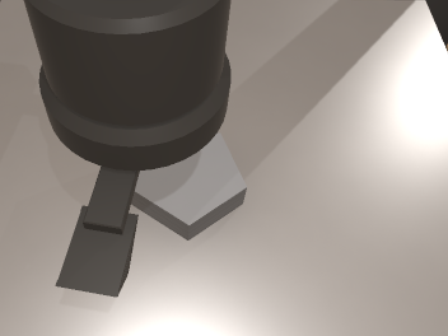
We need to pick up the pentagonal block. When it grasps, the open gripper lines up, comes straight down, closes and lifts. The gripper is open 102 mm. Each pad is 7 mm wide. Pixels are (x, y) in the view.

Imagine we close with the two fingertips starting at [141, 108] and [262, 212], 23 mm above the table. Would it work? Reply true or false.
false
